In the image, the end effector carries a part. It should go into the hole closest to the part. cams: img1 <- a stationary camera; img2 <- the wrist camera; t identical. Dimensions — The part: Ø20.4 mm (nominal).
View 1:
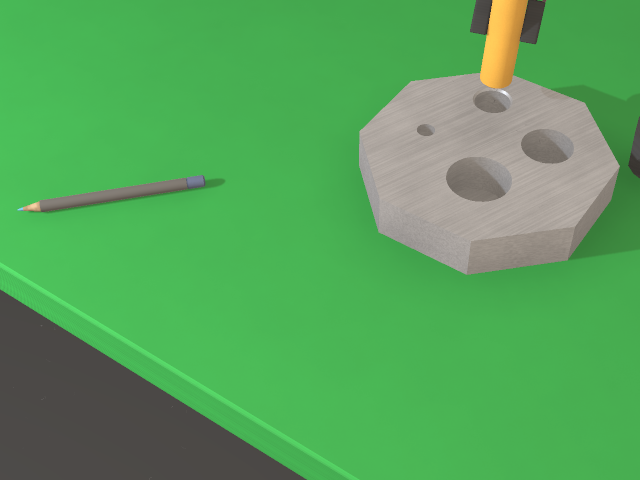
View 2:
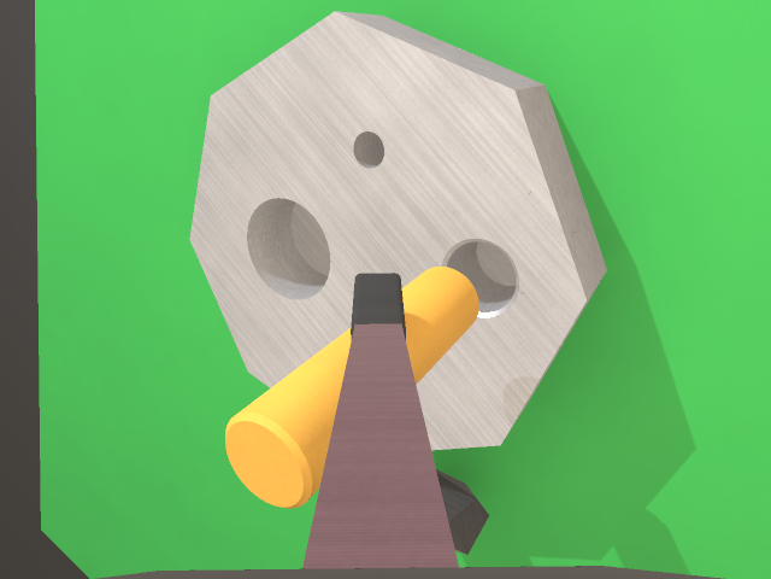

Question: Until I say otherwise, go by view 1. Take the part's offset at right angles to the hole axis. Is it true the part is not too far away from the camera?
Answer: Yes
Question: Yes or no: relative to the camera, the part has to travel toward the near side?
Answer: No
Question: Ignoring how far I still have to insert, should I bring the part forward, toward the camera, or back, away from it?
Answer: I should bring it back.
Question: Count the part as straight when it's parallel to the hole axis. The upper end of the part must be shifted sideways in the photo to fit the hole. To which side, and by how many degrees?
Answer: Left, 2°
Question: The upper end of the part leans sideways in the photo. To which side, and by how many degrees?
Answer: Right, 2°
